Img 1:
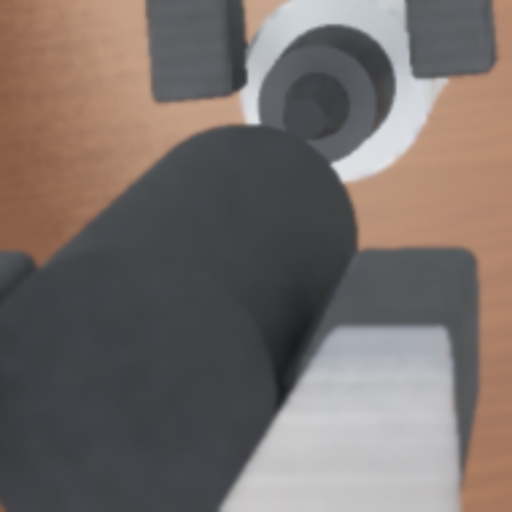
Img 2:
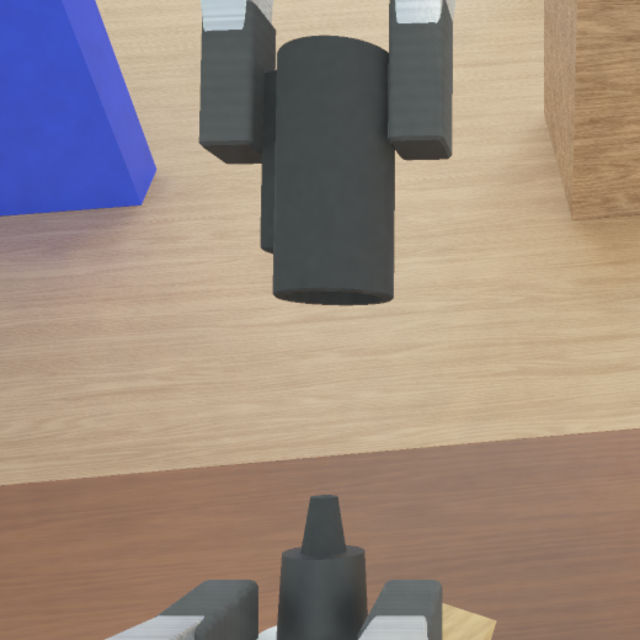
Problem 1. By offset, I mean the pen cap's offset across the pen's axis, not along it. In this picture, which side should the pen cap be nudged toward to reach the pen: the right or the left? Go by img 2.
It should be nudged toward the left.
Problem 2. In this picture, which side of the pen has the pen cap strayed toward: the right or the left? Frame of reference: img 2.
It has strayed toward the right.
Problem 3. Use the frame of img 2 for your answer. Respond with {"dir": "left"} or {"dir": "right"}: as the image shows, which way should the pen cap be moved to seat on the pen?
{"dir": "left"}
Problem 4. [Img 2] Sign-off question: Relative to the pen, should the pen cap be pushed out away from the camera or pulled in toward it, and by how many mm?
In toward the camera, 4 mm
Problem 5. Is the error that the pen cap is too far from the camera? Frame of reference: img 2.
Yes
